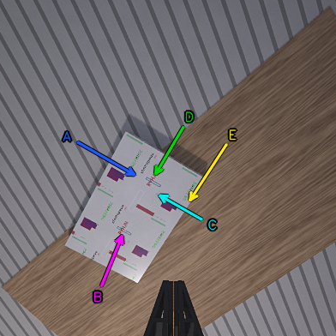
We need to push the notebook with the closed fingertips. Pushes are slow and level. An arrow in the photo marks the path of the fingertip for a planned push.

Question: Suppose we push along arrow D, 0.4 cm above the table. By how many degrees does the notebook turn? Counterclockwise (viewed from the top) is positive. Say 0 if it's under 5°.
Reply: 0
